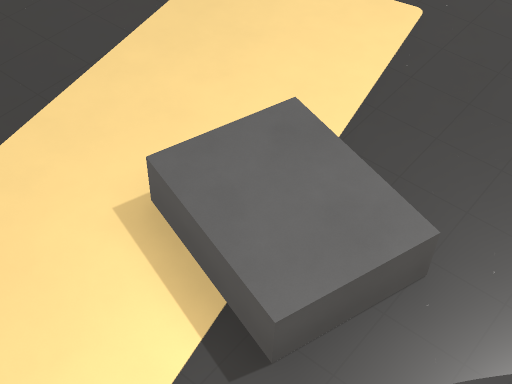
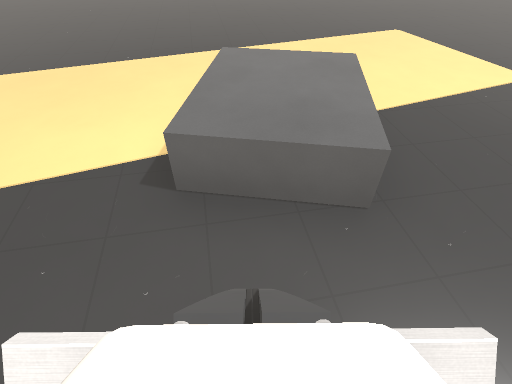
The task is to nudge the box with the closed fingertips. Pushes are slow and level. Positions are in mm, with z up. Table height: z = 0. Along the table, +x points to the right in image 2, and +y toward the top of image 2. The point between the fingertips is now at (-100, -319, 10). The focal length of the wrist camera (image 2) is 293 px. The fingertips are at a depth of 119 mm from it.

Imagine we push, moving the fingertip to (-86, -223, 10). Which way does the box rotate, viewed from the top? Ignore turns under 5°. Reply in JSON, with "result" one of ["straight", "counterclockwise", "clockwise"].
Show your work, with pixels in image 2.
The push goes from (252, 293) to (275, 156).
In image 2, it goes mostly up.
The center of mass is at (280, 110). Projected to the push's height, it's at (279, 123).
The push's line passes through the center of mass.
Pushing up, through the center of mass, slides it with almost no turn.
Answer: {"result": "straight"}
